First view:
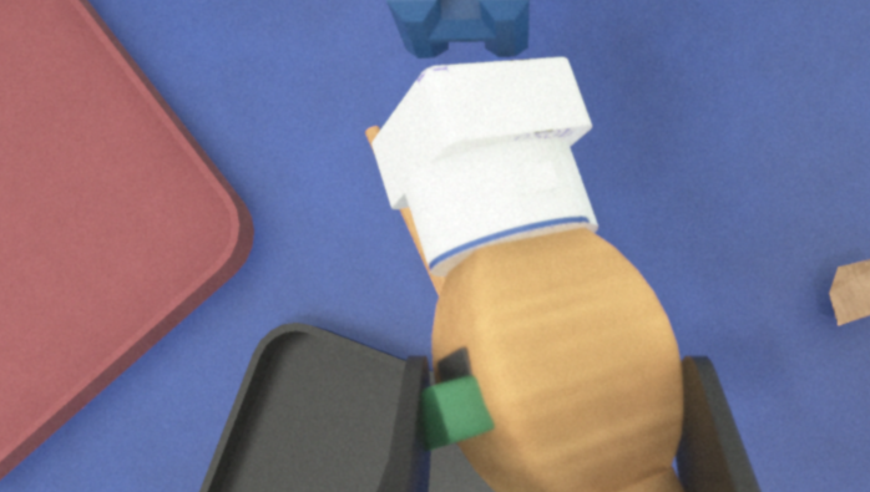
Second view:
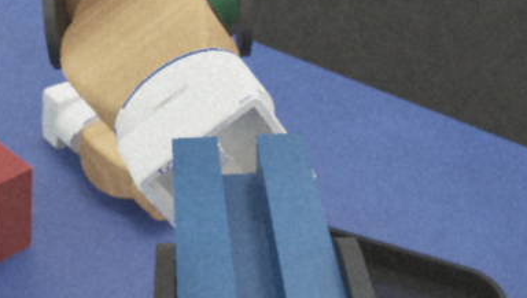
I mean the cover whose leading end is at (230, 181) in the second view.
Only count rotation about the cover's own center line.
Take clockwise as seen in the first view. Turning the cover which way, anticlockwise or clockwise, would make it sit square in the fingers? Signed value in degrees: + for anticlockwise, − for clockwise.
28
